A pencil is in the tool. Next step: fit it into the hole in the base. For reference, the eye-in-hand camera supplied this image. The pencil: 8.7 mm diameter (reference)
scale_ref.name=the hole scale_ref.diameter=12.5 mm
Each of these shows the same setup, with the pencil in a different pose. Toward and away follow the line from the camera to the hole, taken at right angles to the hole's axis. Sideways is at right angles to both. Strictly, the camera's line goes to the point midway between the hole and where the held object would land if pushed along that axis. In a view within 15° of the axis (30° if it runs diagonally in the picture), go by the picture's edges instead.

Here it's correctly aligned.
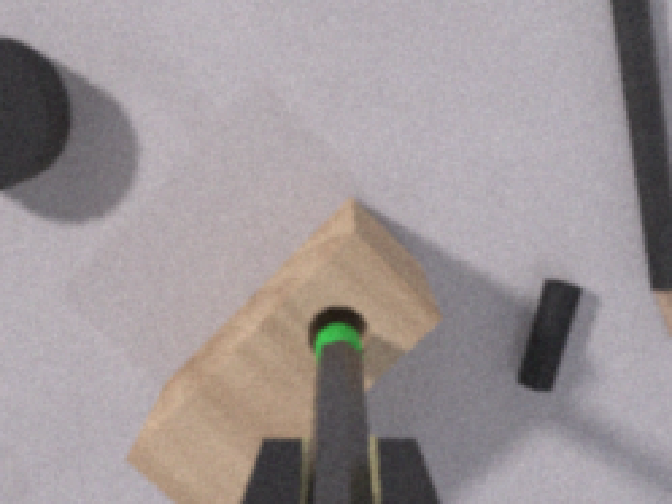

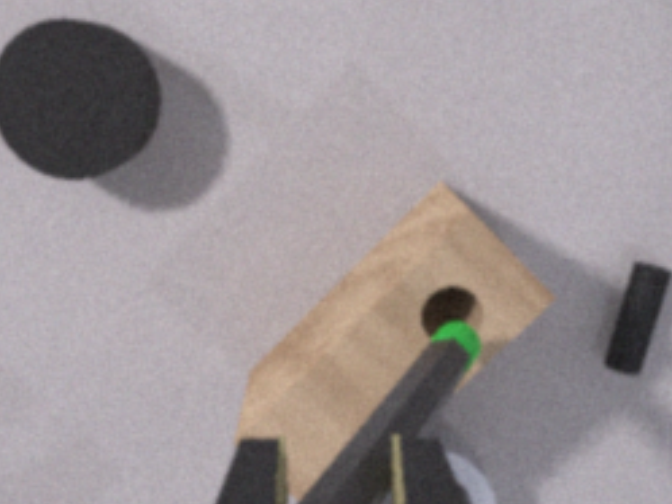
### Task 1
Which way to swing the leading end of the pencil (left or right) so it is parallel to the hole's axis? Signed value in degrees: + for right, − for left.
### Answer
-18

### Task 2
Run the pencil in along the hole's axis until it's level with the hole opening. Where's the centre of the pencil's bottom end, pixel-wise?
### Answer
x=451, y=327

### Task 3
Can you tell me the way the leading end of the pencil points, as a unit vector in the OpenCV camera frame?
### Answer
[0.35, -0.29, 0.89]

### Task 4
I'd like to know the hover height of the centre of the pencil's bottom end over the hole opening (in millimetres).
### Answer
11 mm

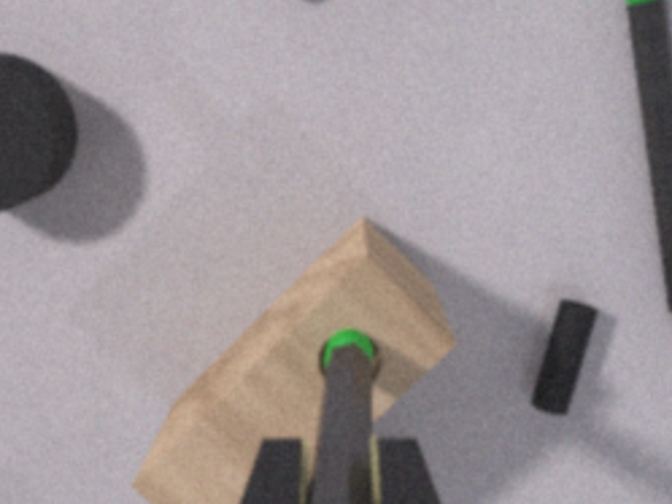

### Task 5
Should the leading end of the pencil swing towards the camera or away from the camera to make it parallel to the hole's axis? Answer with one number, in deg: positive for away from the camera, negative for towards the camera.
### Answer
-1

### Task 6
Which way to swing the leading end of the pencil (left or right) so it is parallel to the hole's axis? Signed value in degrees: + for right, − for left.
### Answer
-1

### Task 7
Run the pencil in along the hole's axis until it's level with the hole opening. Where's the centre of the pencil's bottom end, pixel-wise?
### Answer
x=349, y=347

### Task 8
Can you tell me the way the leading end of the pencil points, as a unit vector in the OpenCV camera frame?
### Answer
[0.06, -0.27, 0.96]

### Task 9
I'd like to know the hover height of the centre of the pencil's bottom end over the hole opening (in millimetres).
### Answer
1 mm

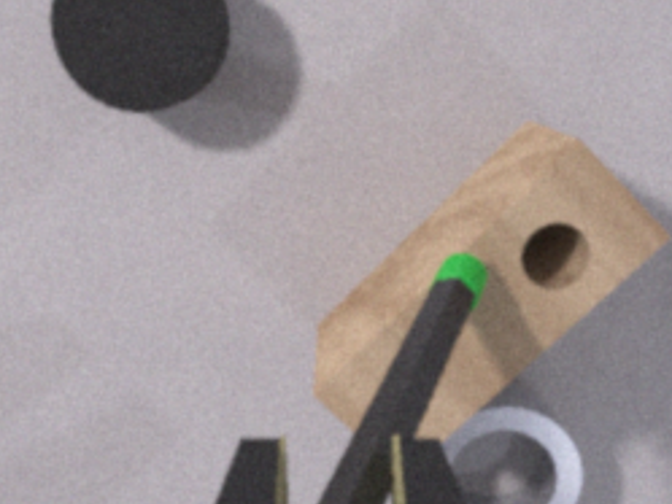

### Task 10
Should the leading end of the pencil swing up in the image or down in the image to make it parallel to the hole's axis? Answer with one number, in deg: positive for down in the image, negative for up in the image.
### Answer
15

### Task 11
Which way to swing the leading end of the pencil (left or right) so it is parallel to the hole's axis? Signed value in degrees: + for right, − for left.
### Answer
-19

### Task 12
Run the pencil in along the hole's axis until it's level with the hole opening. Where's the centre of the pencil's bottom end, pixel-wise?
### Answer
x=463, y=270

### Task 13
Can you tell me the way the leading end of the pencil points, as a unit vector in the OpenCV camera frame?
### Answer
[0.35, -0.51, 0.78]

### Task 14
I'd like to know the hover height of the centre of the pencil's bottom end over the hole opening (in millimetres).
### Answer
2 mm

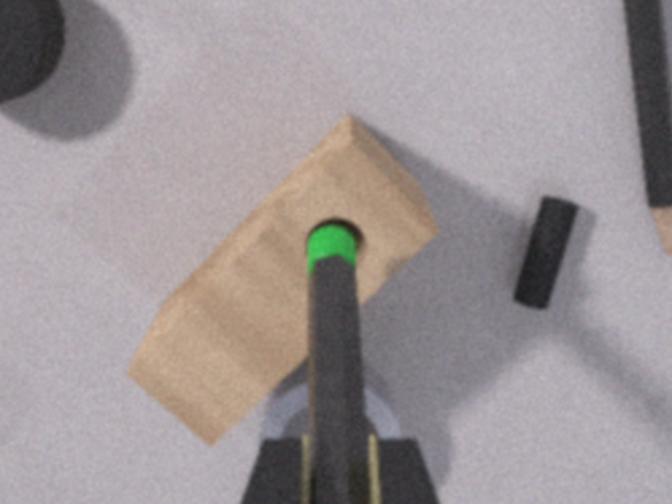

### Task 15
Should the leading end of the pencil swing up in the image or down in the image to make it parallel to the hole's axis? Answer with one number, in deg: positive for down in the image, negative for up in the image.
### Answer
17

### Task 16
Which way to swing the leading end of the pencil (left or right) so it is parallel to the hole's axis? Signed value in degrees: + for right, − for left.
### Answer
1

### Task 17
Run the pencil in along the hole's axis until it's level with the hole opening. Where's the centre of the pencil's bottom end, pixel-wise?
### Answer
x=331, y=225

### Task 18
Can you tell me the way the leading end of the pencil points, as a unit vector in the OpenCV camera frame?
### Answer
[0.00, -0.60, 0.80]

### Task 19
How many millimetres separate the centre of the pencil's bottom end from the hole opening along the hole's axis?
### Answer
Hard to tell from nearly end-on: about 11 to 31 mm. A look from the side would help.
